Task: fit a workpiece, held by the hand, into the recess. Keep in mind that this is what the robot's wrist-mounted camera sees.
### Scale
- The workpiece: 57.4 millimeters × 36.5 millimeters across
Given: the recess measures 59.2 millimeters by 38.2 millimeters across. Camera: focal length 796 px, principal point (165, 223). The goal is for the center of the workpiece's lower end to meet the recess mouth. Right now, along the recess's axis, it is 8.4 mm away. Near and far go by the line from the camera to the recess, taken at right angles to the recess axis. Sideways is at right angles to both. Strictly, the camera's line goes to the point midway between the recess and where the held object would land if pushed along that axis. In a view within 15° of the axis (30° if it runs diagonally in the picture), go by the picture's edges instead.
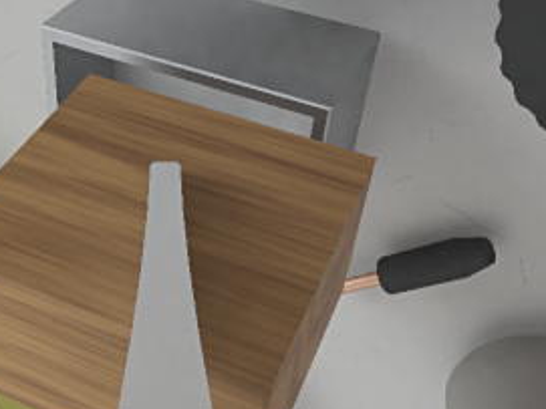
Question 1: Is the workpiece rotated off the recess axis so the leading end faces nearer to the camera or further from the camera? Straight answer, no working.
nearer
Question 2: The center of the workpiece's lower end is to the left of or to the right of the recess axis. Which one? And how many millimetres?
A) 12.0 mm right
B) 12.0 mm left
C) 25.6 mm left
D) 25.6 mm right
A
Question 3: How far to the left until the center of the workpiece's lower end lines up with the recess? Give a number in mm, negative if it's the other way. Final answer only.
12.0
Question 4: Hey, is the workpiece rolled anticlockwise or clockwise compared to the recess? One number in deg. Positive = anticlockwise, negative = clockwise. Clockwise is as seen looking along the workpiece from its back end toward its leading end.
-0.5
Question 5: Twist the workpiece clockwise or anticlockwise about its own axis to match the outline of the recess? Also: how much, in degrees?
0.5° anticlockwise
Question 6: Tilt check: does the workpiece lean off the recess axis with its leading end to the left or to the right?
left
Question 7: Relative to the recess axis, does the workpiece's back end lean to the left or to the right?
right
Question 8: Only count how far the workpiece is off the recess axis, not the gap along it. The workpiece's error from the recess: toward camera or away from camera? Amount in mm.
Toward camera, 10.2 mm.
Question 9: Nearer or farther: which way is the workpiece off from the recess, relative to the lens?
Nearer
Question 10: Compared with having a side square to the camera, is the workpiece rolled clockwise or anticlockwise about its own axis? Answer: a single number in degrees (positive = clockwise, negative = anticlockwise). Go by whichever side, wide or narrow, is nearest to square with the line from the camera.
-20.6
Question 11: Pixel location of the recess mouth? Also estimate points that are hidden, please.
(172, 153)
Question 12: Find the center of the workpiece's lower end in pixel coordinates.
(221, 182)
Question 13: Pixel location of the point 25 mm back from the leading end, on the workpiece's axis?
(167, 266)
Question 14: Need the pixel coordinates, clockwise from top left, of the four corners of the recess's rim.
(52, 41), (313, 117), (288, 261), (62, 180)
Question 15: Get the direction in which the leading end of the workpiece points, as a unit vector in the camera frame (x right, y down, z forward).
[0.44, -0.65, 0.63]
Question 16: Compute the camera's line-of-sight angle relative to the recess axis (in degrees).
43.6
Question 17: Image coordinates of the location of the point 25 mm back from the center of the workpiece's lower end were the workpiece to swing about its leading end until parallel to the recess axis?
(164, 258)
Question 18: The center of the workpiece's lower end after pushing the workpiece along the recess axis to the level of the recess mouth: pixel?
(237, 160)
